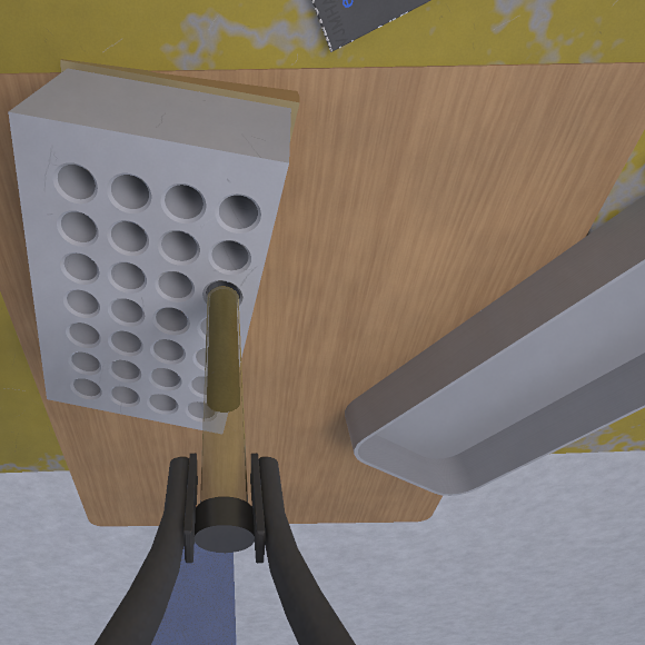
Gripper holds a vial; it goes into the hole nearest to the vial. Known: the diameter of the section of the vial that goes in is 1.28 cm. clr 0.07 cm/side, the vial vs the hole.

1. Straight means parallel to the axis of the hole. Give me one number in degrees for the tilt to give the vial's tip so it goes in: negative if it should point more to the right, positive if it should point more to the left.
-7°

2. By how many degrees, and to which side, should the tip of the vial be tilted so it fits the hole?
7° to the right

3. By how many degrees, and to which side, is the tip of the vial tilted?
7° to the left
